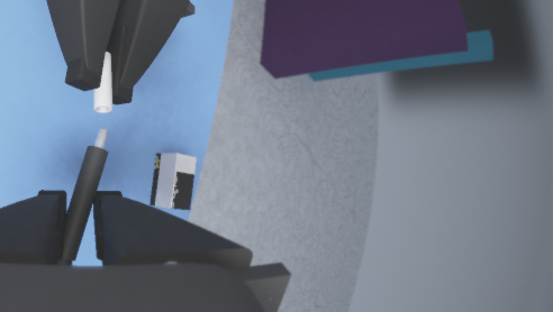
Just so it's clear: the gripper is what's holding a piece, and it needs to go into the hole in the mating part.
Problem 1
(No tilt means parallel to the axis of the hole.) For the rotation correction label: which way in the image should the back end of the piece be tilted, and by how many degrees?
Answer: Right, 17°

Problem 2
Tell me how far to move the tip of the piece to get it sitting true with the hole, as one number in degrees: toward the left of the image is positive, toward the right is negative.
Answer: 17°

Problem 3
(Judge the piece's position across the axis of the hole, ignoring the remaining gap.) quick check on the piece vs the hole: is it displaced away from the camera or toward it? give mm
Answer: away from the camera, 5 mm

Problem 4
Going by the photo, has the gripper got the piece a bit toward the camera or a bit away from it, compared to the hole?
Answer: A bit away from the camera, 5 mm.

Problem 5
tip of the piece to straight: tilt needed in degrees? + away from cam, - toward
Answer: +4°
